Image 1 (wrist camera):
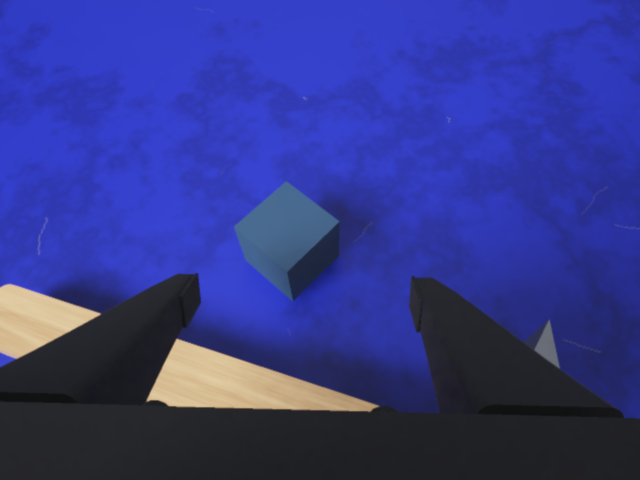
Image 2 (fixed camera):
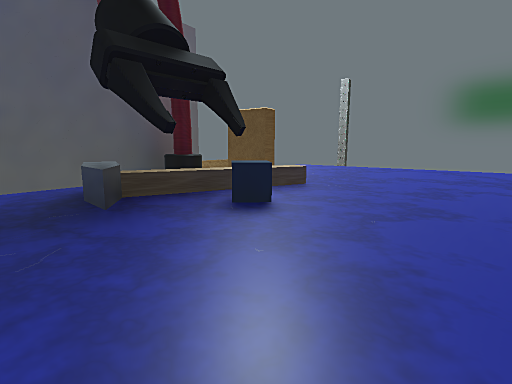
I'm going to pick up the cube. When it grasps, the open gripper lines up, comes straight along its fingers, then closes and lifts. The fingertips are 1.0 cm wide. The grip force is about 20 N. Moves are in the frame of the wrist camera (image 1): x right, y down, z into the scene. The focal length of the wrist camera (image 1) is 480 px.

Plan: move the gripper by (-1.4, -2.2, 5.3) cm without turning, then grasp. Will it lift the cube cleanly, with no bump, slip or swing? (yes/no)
yes

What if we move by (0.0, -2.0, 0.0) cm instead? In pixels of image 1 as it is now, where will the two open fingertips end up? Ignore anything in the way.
(200, 220) and (409, 222)

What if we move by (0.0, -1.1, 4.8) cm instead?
(230, 248) and (387, 250)

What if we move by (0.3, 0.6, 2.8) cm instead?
(227, 297) and (403, 300)

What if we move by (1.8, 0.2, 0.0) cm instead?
(261, 296) and (472, 299)
